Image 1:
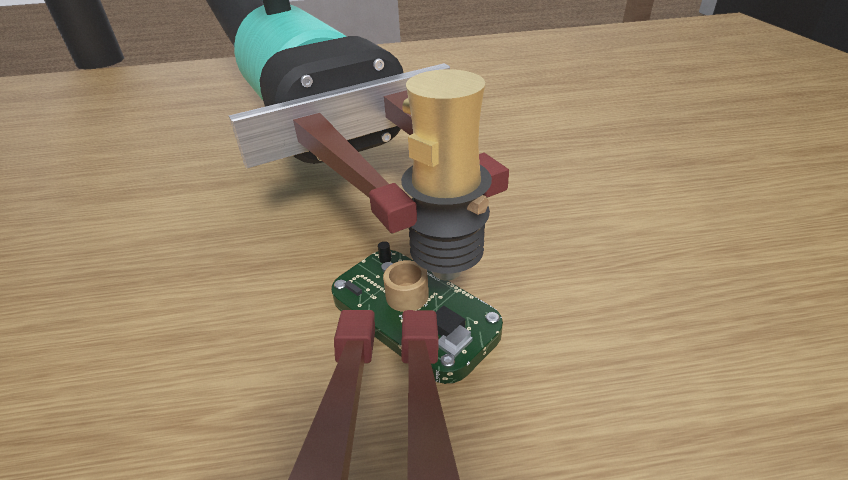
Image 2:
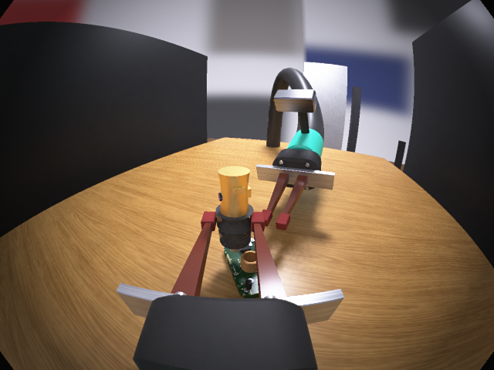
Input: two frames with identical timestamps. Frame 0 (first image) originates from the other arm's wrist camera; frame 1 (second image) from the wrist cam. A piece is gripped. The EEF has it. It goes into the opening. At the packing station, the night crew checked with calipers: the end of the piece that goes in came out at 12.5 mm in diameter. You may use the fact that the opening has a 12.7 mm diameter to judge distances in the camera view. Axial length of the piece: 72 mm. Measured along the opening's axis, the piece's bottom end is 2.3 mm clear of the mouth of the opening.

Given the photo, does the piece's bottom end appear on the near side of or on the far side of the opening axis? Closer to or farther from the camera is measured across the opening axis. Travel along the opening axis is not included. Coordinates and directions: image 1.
near side
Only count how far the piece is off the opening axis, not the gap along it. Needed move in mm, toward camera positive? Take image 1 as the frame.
-1.6 mm
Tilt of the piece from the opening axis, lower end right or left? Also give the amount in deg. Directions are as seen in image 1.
0°
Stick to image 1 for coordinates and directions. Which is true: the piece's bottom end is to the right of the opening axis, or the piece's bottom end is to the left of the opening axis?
right
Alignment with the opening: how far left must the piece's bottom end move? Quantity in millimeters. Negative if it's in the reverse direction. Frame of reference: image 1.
16.0
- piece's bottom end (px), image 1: [447, 270]
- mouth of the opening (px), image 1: [405, 274]
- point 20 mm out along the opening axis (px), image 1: [401, 233]
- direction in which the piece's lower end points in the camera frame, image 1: [0.04, 0.78, 0.62]
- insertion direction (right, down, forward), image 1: [0.04, 0.78, 0.63]
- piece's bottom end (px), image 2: [235, 248]
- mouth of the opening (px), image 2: [250, 256]
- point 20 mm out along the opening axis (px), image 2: [251, 239]
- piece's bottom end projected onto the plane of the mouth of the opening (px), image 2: [235, 250]
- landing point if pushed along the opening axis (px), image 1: [447, 275]
